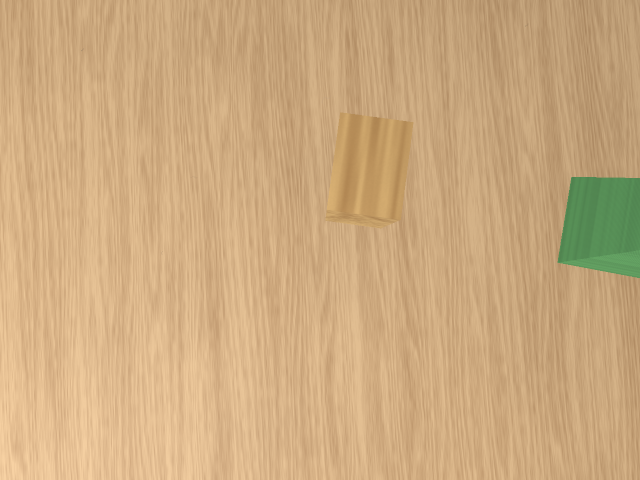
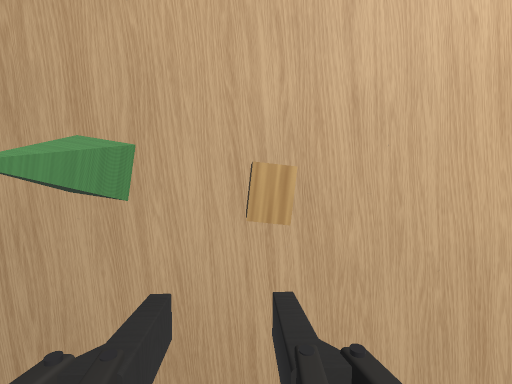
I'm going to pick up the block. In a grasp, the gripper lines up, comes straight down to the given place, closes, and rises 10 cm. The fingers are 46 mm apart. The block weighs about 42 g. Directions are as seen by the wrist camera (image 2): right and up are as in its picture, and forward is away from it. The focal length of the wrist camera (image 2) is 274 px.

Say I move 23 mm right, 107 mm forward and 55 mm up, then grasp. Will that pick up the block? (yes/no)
yes

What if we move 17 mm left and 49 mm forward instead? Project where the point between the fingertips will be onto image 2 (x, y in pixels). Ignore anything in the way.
(205, 281)

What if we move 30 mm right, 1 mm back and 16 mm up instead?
(287, 282)

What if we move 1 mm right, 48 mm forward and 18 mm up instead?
(233, 253)

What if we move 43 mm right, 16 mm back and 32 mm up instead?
(325, 254)

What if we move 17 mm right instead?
(260, 315)

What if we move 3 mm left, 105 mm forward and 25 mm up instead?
(233, 230)

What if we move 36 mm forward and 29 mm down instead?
(229, 337)
